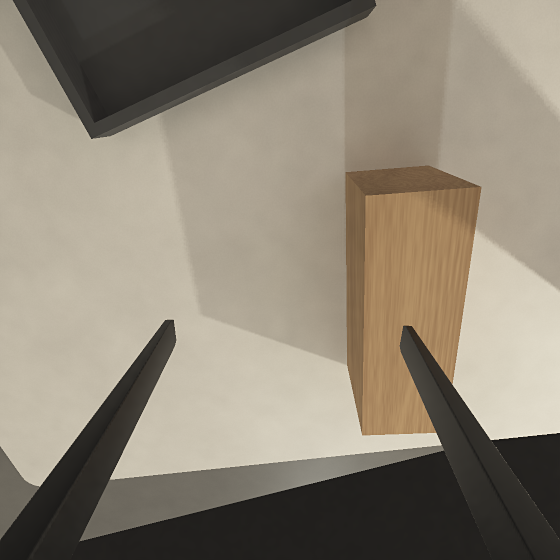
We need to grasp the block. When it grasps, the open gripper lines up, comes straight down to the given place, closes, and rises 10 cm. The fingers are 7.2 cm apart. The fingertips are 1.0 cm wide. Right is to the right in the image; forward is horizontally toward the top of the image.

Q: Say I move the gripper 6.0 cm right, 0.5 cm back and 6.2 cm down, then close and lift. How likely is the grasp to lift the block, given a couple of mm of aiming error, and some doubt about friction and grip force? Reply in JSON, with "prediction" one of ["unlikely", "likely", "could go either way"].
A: {"prediction": "could go either way"}
